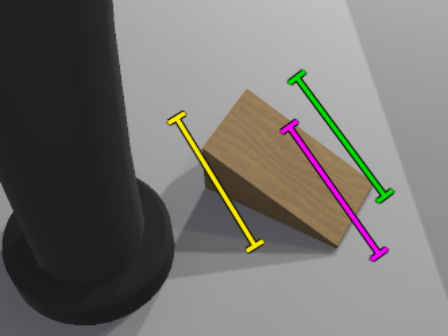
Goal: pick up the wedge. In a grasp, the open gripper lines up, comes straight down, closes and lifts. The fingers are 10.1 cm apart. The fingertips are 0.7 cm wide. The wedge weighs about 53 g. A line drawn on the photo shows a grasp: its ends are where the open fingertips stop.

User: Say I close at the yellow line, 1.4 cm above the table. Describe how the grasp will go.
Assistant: It slips out as the fingers close.
